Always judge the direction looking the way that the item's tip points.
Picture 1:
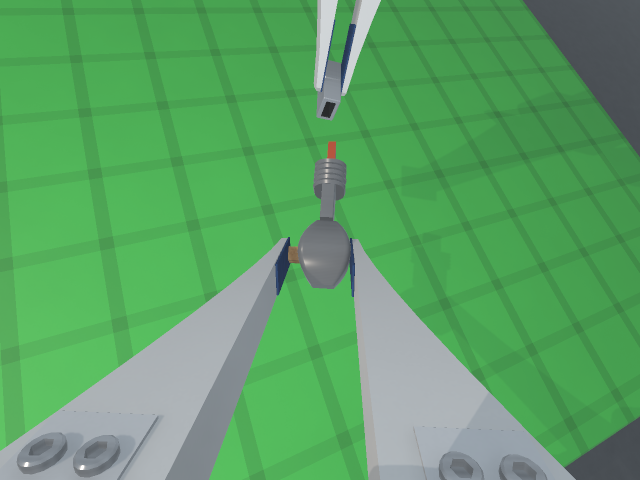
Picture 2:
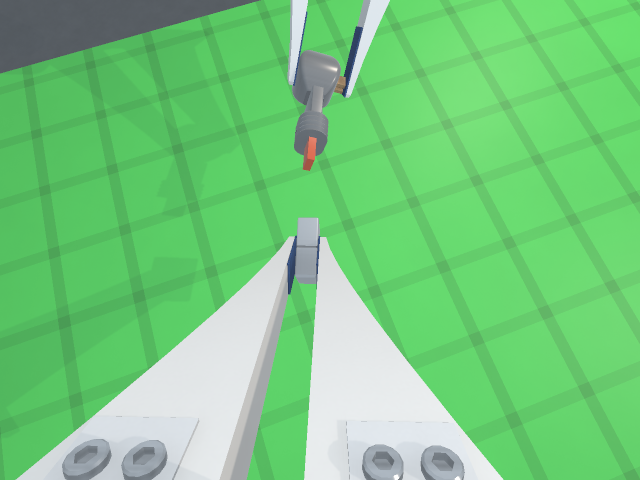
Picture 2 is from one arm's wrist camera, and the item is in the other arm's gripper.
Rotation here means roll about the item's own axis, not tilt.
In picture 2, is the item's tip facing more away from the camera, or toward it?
toward
